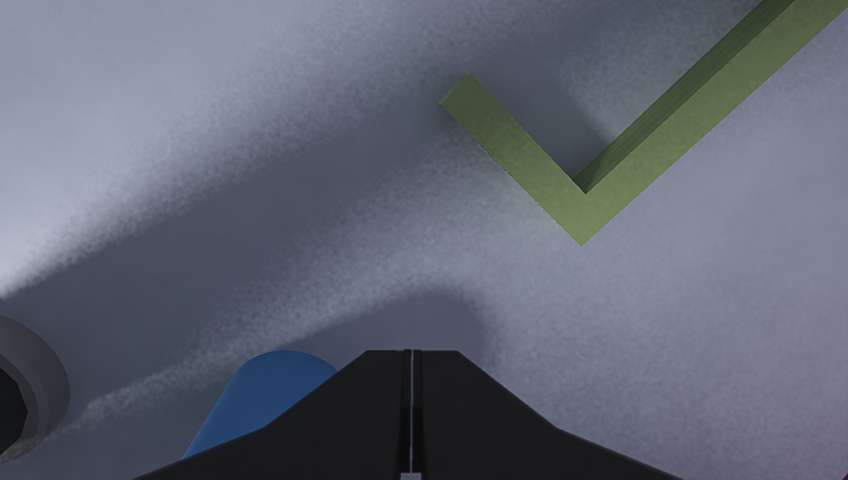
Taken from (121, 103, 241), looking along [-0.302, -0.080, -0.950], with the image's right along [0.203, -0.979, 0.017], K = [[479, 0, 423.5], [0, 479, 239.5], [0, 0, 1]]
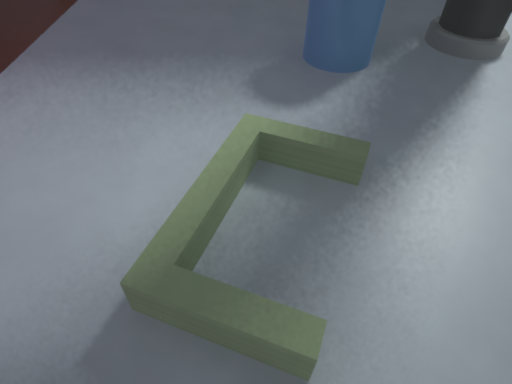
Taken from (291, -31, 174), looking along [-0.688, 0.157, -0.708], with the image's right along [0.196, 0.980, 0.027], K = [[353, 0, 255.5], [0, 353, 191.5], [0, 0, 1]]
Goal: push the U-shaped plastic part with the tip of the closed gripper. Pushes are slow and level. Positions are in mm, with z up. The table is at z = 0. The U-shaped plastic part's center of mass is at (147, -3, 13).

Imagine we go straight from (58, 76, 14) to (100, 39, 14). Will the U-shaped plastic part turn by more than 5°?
No

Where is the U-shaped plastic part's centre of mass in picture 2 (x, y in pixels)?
(246, 206)
